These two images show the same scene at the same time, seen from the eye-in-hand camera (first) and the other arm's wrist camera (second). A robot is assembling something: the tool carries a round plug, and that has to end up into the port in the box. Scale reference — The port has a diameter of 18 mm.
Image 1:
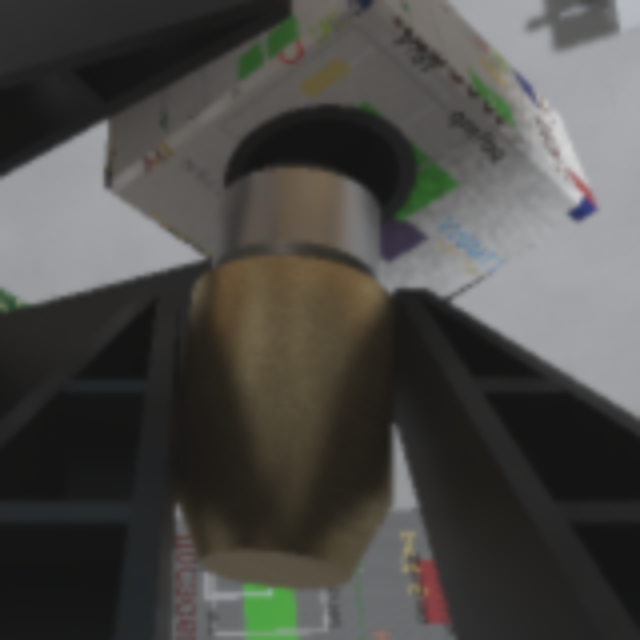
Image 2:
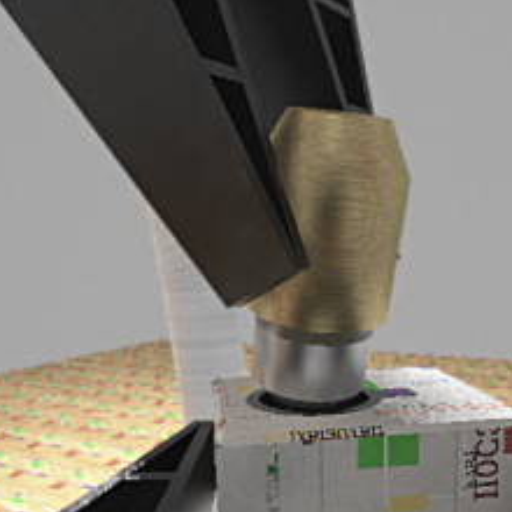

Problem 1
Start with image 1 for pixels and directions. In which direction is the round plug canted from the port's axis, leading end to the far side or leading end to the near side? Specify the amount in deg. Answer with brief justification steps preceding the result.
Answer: If it were straight, the round plug would be seen about 44° from end-on
It's seen about 58° from end-on
Its tail end leans 58 - 44 = 14° to the far side, so its leading end points to the near side
Final answer: Near side, 14°
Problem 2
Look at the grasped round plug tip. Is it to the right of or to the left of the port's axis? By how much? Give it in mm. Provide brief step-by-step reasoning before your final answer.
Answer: Leading end at [300, 192], port at [320, 179]
Gap along the axis ≈ 1.8 mm
Pushed straight in, it lands at [299, 181]
Its miss has a component of 21.3 px left
Scale that way ≈ 8.88 px/mm
Offset = 21.3 / 8.88 = 2.4 mm
Final answer: Left, 2.4 mm
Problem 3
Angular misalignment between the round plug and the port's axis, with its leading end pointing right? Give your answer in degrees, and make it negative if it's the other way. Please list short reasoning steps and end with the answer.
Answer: Leading end at [300, 192]
30 mm back along its center line: [282, 455]
If it were straight, that would be at [328, 421]
The difference has a component of 52.3 px left
At about 10.73 px/mm, that's 52.3 / 10.73 = 4.9 mm
Its tail end leans asin(4.9 / 30) = 9° that way, so its leading end points right
Final answer: +9
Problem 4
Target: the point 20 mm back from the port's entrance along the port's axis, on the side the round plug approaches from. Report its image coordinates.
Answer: [340, 317]
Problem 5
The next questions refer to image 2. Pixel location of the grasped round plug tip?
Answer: [306, 389]
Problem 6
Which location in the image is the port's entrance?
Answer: [313, 397]
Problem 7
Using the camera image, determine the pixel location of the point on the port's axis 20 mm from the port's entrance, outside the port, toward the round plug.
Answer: [311, 272]
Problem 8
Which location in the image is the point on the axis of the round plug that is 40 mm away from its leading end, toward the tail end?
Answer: [339, 118]
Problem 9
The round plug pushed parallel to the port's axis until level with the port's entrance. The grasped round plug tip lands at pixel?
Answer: [306, 400]
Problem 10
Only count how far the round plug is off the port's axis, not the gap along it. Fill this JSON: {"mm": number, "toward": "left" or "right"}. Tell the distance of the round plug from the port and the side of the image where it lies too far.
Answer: {"mm": 1.2, "toward": "left"}
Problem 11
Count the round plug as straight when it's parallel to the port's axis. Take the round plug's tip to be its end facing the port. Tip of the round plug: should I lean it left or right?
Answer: Right.
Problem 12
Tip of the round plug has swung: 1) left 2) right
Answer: 1
